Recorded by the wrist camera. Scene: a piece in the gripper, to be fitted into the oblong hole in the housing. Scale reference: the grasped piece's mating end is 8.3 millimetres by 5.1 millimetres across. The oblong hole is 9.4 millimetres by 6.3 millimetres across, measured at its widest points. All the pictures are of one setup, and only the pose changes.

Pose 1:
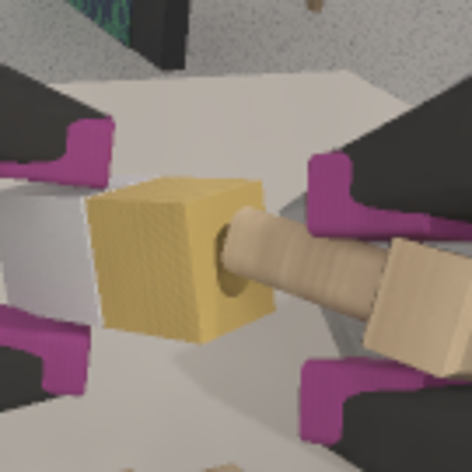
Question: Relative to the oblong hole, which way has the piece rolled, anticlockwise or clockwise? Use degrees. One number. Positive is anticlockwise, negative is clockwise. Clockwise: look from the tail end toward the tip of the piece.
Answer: -22

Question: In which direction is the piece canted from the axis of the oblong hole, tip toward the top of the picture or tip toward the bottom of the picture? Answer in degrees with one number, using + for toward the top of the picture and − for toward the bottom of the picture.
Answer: 10

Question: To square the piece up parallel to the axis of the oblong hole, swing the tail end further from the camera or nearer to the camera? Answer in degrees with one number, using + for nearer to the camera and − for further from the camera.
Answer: -4

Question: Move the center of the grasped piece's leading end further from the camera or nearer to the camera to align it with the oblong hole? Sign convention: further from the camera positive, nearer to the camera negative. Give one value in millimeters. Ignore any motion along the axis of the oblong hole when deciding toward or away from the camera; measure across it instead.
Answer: 1.4

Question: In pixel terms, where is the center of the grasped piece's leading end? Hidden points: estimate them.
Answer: (239, 239)

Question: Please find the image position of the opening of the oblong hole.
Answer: (232, 260)

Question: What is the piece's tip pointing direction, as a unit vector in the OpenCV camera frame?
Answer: [-0.67, -0.27, 0.69]

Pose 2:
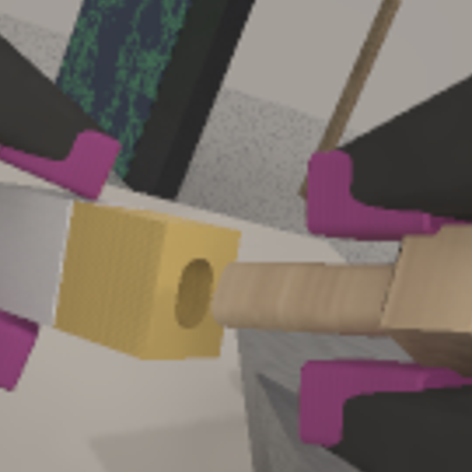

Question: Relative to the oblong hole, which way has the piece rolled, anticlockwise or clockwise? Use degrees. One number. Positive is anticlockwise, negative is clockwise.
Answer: -26

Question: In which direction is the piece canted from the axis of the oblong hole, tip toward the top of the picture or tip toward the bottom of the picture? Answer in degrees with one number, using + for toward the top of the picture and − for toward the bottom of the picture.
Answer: -10

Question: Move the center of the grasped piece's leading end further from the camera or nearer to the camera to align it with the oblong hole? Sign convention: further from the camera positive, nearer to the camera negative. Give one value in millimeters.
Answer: 4.0

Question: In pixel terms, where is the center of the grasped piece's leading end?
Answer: (227, 294)

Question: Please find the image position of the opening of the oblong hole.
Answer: (194, 293)

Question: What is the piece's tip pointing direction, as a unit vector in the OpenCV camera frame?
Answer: [-0.77, -0.02, 0.64]

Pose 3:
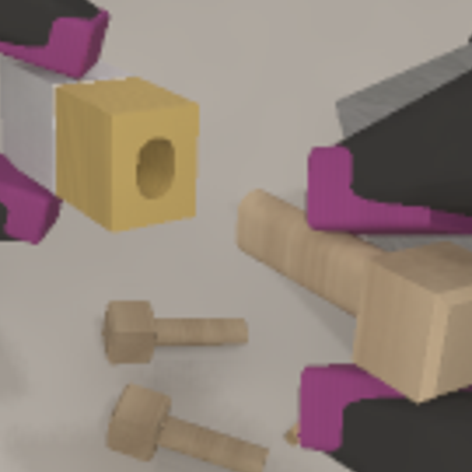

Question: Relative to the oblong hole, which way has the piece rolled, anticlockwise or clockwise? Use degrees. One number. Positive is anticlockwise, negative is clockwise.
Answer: -2

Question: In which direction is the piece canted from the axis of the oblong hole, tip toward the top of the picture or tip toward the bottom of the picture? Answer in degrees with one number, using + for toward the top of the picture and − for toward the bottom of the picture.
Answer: 0

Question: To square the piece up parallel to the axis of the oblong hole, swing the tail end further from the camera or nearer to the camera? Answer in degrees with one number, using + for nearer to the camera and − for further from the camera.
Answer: 0

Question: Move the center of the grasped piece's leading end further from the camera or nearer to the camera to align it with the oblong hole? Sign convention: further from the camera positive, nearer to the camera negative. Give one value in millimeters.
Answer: 4.3

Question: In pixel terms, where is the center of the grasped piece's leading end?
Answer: (251, 220)

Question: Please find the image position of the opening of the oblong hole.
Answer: (155, 168)

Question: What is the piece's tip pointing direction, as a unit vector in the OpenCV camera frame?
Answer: [-0.57, -0.37, 0.74]
